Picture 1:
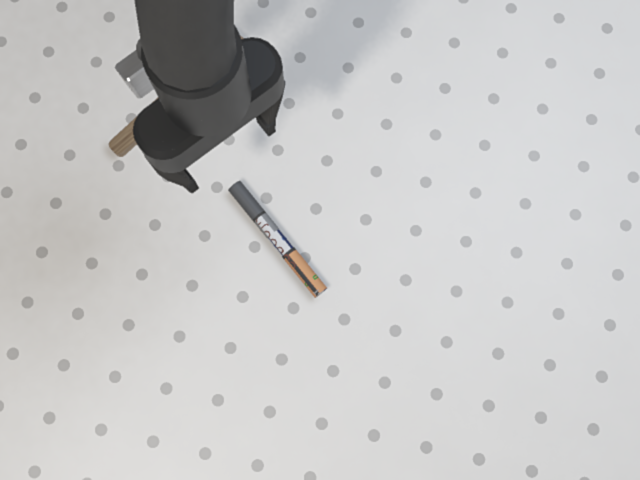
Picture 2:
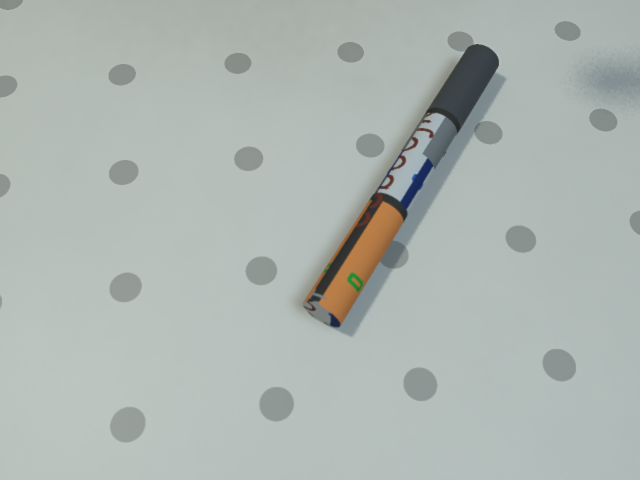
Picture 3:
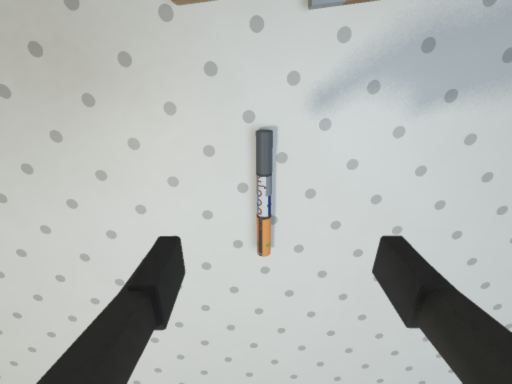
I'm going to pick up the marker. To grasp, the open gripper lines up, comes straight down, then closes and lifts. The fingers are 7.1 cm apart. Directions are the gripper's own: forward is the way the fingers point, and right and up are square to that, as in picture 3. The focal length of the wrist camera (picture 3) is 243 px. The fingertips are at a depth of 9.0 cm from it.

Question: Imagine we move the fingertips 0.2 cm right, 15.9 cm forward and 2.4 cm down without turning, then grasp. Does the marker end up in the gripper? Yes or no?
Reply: Yes
